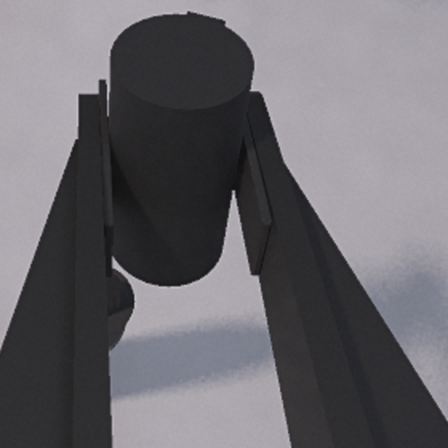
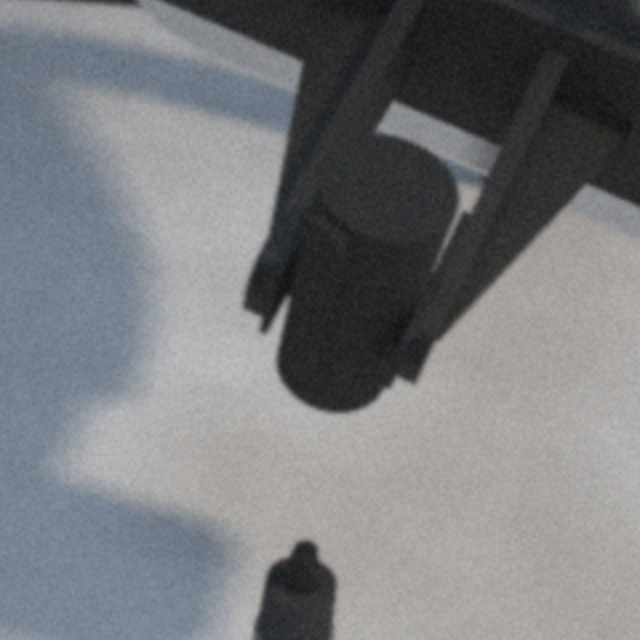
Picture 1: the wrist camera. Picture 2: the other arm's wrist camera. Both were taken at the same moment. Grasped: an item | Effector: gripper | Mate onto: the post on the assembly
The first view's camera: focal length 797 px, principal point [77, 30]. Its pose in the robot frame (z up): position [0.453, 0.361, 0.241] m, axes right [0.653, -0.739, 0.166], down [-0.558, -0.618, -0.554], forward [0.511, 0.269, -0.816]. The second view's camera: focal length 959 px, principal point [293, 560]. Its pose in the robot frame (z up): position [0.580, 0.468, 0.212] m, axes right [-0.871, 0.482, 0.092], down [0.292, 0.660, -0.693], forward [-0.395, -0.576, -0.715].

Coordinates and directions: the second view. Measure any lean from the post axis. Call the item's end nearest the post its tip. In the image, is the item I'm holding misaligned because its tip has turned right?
No
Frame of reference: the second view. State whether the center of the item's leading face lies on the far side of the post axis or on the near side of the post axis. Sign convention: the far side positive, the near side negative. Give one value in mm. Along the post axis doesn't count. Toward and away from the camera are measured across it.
+3
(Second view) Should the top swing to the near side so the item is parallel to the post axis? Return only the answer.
no
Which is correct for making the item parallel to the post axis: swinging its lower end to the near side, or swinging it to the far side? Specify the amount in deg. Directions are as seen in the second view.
18.3 degrees to the near side
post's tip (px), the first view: [110, 285]
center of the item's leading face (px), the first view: [164, 236]
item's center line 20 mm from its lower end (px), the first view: [173, 148]
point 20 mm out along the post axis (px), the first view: [133, 251]
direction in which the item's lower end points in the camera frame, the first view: [0.01, 0.77, 0.64]
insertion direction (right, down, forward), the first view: [-0.17, 0.55, 0.82]
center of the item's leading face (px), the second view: [332, 366]
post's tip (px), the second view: [306, 548]
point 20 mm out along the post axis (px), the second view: [318, 464]
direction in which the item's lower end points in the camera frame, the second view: [-0.15, 0.42, 0.89]
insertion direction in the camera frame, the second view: [-0.09, 0.69, 0.72]
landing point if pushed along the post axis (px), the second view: [307, 535]
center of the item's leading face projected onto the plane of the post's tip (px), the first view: [115, 303]
